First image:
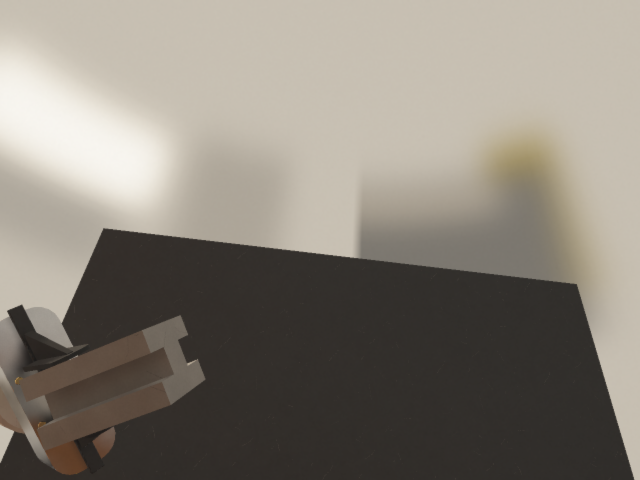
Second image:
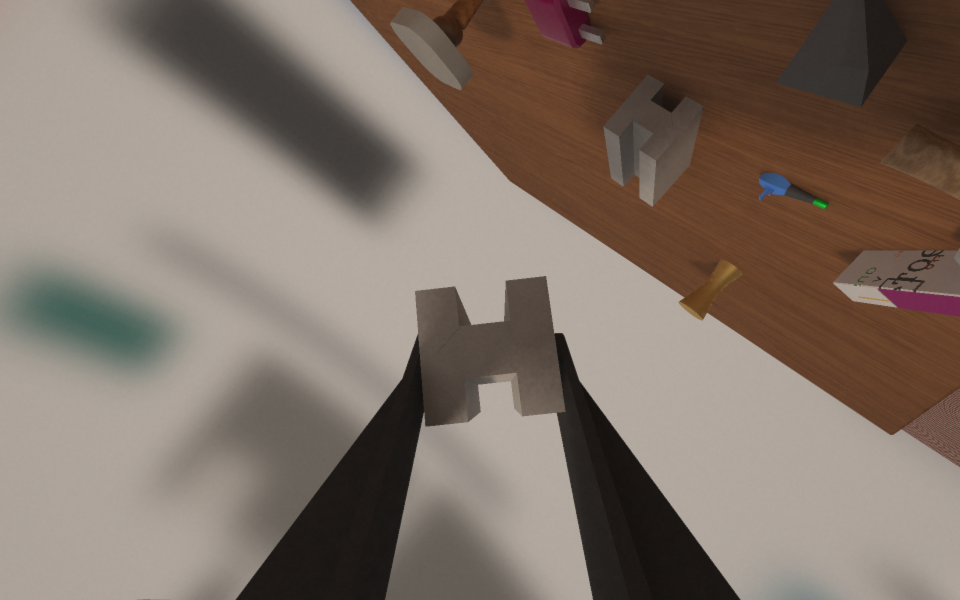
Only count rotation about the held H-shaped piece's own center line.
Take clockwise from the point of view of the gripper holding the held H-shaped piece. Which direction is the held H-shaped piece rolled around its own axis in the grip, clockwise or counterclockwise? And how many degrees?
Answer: counterclockwise, 7°

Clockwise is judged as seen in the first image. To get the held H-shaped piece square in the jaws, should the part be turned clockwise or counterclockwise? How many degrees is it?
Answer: counterclockwise, 7°

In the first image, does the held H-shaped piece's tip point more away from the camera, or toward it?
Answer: toward
